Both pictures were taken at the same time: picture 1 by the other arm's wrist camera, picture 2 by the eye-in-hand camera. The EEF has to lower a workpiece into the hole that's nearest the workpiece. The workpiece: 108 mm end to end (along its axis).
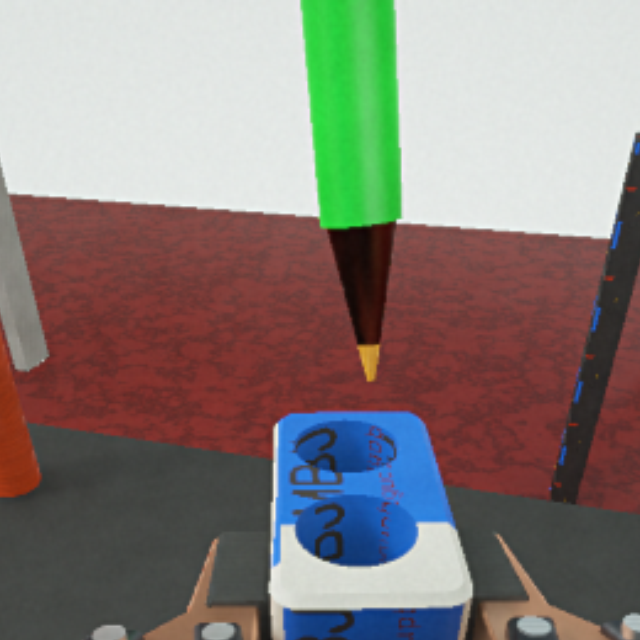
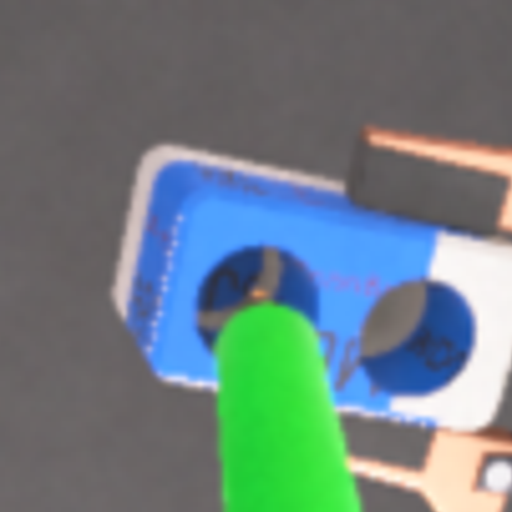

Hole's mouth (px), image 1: (346, 445)
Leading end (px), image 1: (371, 379)
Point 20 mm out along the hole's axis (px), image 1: (349, 340)
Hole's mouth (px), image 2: (257, 309)
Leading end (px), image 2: (258, 295)
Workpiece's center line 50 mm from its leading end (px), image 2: (278, 425)
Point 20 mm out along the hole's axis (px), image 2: (290, 345)
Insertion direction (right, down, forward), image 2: [-0.21, -0.45, 0.87]
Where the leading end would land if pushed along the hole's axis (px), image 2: (241, 277)
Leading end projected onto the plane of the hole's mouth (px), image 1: (368, 435)
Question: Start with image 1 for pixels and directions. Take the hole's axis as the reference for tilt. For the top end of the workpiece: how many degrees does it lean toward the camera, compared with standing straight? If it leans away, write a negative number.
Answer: -9°
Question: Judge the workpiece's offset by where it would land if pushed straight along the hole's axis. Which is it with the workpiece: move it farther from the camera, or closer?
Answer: Move it closer to the camera, 4.0 mm.
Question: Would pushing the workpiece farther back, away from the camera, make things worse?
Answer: Yes
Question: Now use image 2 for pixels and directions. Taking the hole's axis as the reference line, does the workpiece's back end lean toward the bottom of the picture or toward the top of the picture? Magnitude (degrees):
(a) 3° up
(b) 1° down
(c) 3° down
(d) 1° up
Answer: c
